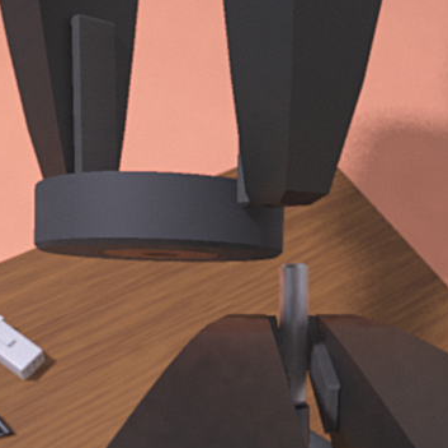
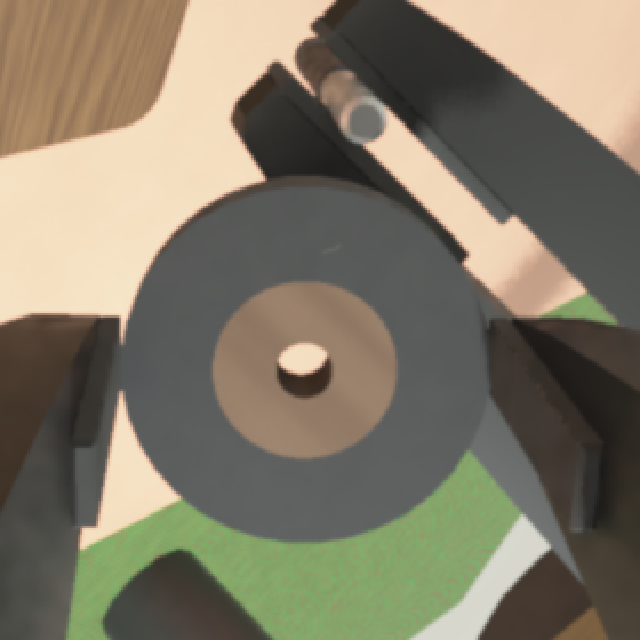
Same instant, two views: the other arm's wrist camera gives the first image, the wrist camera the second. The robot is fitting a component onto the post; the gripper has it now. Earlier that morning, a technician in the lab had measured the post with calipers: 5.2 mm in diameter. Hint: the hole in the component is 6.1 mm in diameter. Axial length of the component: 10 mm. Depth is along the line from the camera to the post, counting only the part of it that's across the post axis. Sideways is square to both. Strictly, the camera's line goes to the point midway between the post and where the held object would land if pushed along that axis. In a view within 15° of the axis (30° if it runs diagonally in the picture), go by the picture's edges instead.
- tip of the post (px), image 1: [294, 263]
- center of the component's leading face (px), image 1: [160, 254]
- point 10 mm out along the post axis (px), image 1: [294, 206]
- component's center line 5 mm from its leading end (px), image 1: [161, 223]
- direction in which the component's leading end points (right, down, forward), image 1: [-0.02, 1.00, 0.03]
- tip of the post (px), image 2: [364, 121]
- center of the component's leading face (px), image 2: [301, 347]
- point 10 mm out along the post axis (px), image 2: [377, 136]
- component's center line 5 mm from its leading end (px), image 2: [302, 359]
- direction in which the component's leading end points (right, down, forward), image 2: [0.04, -0.24, 0.97]
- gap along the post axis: 1.7 mm
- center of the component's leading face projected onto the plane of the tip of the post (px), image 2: [300, 343]
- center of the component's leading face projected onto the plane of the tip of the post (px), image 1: [160, 265]

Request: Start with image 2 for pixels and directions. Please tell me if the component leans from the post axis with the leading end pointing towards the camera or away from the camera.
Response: away

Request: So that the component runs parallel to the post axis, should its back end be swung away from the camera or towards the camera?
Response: away

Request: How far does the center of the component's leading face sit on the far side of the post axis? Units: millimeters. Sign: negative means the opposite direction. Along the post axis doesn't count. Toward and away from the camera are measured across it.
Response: 20.9

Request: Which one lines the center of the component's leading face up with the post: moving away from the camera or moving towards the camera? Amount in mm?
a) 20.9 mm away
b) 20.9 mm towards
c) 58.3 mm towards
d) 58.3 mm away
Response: b
